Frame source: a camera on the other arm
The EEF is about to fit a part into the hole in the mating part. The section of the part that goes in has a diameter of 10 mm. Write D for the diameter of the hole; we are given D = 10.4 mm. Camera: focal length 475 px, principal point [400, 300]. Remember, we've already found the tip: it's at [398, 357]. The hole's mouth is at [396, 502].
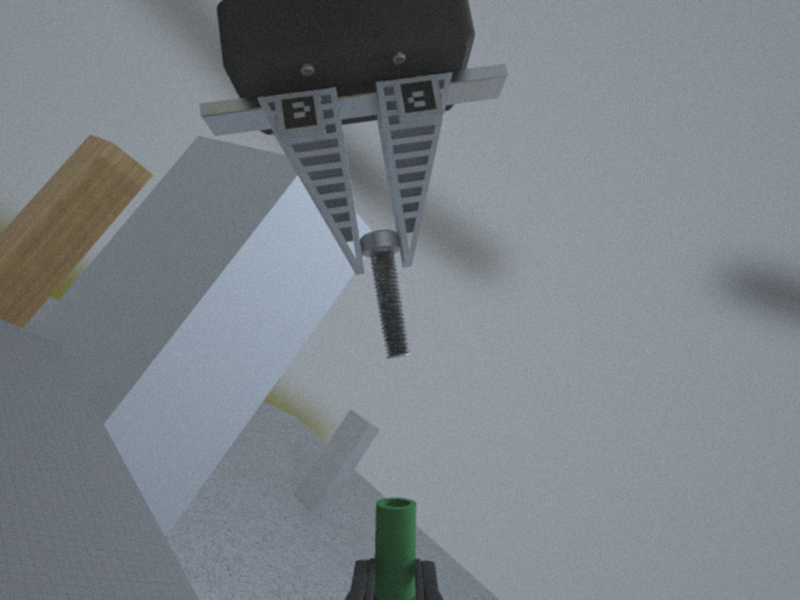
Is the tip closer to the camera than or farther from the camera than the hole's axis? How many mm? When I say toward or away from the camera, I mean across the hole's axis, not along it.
Farther, 2 mm

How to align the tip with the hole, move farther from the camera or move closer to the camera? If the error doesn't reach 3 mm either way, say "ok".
ok

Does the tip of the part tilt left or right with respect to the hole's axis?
Right

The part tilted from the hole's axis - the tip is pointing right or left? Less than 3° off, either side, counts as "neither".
Right

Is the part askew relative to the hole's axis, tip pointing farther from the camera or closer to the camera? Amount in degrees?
Closer, 0.6°

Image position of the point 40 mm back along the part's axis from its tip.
[382, 255]

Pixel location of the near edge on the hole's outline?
[396, 507]

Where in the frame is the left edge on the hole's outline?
[381, 502]

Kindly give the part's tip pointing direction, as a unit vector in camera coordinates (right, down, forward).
[0.16, 0.98, -0.15]

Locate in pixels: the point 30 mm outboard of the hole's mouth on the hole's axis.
[397, 417]

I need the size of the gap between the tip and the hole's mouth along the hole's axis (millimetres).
52 mm

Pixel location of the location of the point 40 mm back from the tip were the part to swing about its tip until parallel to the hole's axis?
[400, 253]

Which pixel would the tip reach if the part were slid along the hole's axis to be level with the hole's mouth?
[396, 501]
